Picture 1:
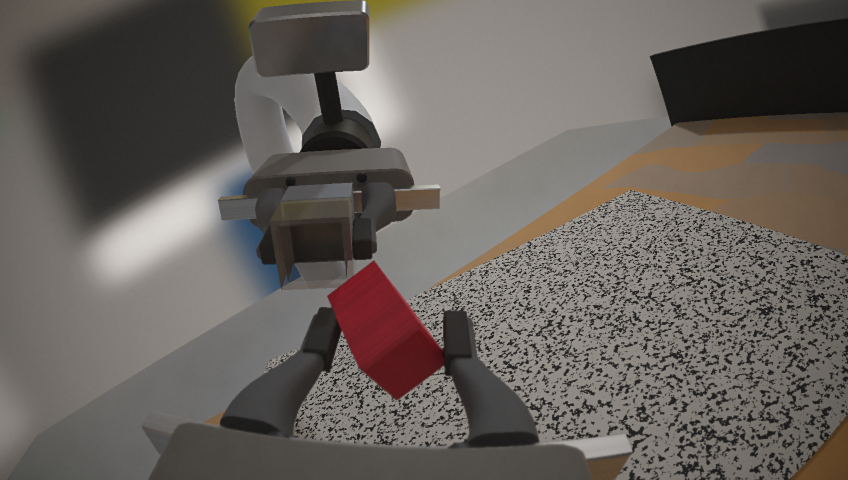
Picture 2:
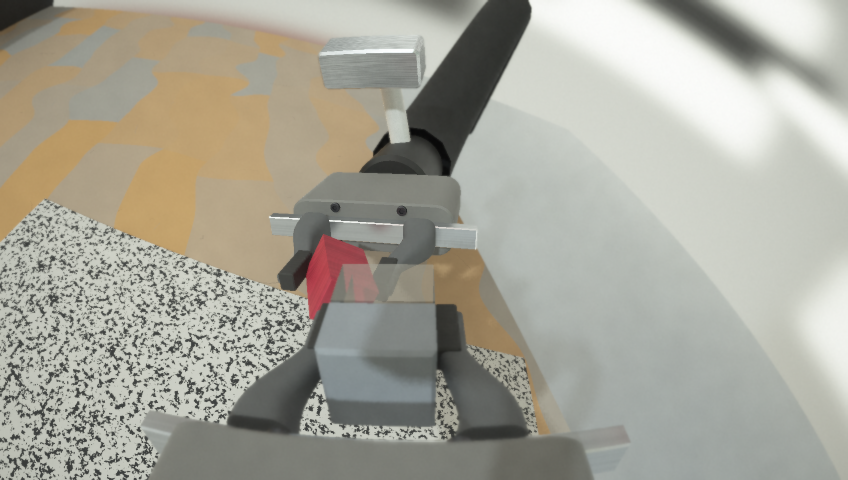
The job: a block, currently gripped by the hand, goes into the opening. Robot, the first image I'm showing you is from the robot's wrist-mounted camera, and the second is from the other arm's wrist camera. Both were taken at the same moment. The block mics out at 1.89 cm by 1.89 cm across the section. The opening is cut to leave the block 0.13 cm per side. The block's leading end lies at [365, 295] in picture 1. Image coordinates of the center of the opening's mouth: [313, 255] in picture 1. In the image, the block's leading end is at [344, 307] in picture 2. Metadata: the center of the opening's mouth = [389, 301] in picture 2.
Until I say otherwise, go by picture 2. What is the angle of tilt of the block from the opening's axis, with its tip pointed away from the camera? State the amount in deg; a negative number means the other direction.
-5
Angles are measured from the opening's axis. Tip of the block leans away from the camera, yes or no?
No
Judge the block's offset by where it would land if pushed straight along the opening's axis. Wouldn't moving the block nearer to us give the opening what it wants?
Yes
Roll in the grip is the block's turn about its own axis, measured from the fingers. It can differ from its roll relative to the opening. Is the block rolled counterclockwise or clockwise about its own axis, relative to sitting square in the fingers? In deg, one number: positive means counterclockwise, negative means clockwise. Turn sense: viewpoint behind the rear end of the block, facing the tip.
+30
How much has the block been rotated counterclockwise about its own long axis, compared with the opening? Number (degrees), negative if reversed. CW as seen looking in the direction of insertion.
+30
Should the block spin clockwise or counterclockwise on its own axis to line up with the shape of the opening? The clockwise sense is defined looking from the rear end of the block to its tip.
clockwise
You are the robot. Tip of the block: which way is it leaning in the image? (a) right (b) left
a
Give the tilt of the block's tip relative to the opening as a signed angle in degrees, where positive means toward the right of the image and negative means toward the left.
+16°
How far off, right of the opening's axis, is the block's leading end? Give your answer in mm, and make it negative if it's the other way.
-14.3
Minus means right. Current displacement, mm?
14.3 mm
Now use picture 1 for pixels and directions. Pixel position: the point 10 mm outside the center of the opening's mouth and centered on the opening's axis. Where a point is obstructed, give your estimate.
[309, 269]
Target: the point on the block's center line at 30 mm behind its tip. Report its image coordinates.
[398, 351]
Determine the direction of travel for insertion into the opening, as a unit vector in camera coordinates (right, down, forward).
[-0.14, -0.43, 0.89]
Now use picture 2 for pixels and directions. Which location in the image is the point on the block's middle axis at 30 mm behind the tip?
[335, 266]
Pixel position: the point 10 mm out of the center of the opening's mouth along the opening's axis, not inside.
[391, 284]
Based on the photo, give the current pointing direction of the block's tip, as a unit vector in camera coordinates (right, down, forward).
[0.29, 0.42, -0.86]
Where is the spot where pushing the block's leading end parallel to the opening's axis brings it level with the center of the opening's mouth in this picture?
[338, 326]
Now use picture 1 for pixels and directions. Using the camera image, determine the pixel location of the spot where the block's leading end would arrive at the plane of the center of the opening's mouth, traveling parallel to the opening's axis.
[364, 278]
